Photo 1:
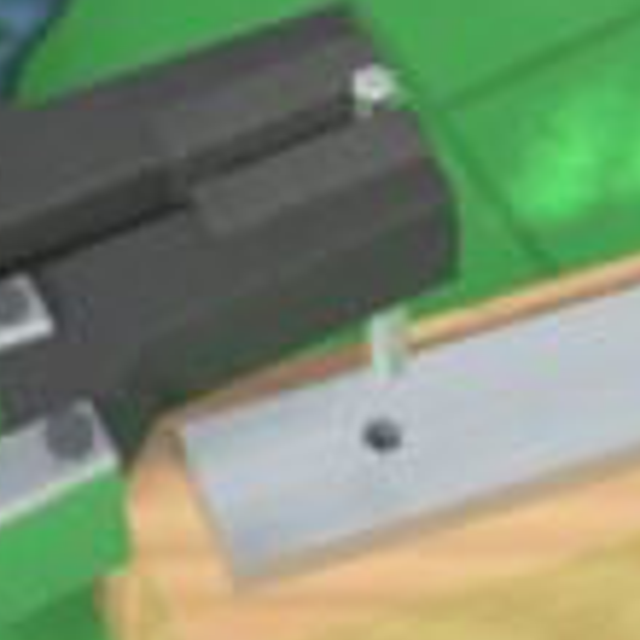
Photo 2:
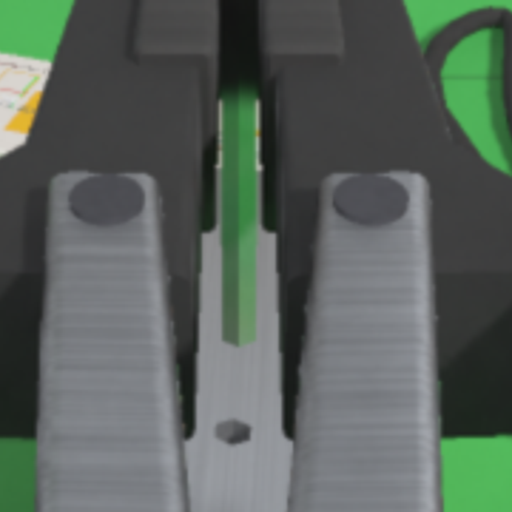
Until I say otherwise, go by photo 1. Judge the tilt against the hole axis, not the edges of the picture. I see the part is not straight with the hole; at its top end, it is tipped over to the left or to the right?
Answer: It is tipped to the left.
